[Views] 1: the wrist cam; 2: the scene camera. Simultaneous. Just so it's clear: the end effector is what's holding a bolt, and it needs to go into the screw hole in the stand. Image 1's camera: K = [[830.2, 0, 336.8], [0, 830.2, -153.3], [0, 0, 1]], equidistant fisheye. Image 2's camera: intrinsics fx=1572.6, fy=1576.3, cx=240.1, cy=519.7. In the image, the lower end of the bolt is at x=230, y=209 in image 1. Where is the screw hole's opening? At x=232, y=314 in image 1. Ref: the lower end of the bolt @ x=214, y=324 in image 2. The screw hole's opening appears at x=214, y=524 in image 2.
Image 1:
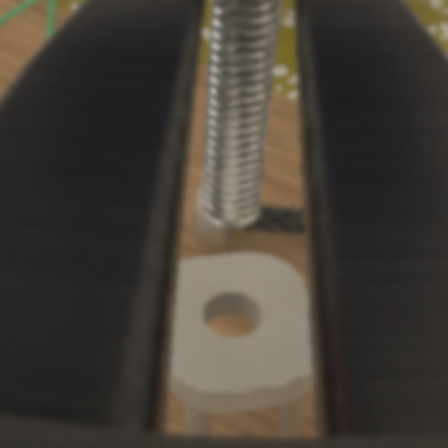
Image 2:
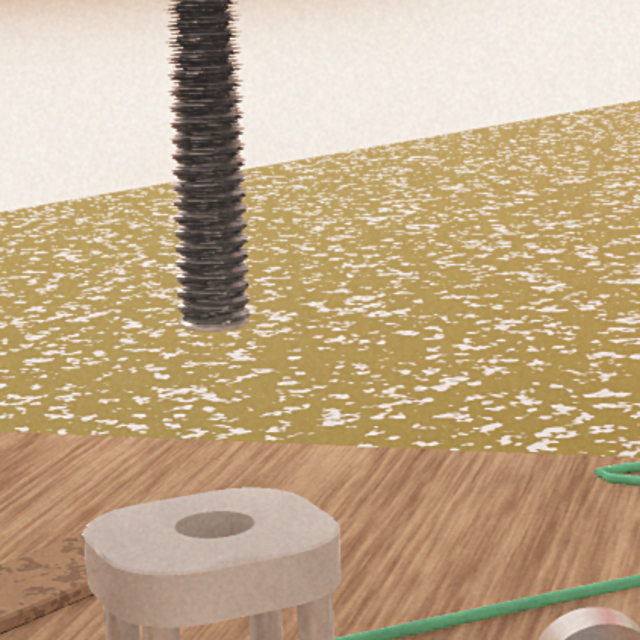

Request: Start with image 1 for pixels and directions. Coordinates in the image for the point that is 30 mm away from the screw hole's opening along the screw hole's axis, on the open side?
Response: x=236, y=209

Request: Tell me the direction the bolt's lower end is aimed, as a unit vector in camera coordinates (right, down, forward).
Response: [-0.12, 0.94, 0.33]

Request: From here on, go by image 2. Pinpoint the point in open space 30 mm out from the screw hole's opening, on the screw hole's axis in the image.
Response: x=200, y=311

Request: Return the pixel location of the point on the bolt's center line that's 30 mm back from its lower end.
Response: x=205, y=93

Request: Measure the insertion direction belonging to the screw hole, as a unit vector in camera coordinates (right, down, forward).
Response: [0.06, 0.94, 0.33]

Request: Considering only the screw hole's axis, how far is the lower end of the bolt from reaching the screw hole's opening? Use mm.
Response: 28 mm

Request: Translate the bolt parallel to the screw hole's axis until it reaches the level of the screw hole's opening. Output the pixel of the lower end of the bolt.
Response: x=226, y=520

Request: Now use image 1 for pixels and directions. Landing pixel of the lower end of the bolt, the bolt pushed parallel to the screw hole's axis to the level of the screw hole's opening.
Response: x=227, y=306

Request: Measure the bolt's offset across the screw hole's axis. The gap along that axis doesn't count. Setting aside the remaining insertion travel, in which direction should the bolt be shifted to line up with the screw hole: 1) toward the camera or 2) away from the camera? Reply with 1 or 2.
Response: 1

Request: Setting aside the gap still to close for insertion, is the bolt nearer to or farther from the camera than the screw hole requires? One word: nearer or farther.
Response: farther

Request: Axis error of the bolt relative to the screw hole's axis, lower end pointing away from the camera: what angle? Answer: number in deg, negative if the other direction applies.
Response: -1

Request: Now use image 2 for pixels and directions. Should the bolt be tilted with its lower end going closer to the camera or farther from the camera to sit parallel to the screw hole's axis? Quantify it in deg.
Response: Closer, 1°

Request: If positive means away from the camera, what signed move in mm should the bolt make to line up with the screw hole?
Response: -1 mm

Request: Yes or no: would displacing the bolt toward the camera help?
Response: Yes
